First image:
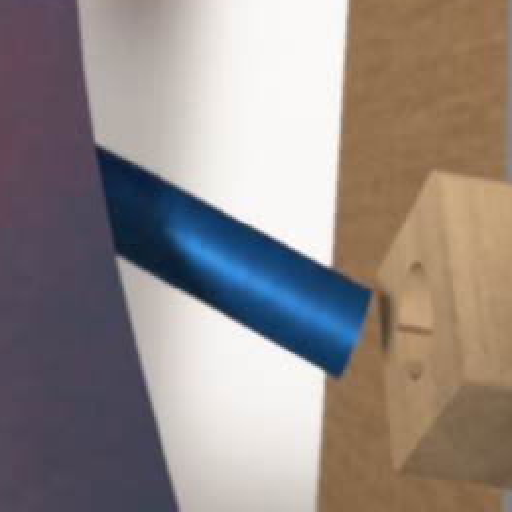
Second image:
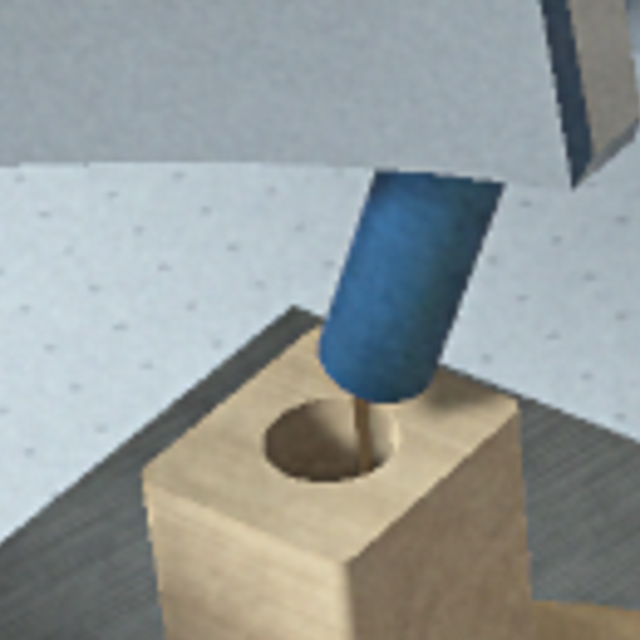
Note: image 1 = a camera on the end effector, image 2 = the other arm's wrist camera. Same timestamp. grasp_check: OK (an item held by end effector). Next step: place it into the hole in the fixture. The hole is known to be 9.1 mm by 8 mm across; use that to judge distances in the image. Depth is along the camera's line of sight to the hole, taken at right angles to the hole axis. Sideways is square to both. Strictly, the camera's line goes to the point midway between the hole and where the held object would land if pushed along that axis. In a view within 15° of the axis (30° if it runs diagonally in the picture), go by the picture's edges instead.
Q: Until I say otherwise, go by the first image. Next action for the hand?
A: Tilt the item's tail end 19° down in the image and 10° towards the camera, pivoting on its tip. Shift the item 2 mm up in the image and 4 mm towards the camera. Then guide it straight in.
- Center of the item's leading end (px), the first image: (355, 334)
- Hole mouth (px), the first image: (415, 319)
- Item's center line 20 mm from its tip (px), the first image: (122, 206)
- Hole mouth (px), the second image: (331, 439)
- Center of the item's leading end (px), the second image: (376, 356)
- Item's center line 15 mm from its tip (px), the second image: (436, 187)
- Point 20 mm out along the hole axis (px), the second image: (300, 152)
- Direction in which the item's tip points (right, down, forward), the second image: [-0.32, 0.59, 0.74]
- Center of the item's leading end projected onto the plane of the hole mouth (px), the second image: (381, 402)
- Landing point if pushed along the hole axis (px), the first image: (398, 341)
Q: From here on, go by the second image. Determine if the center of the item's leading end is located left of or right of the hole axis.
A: Right
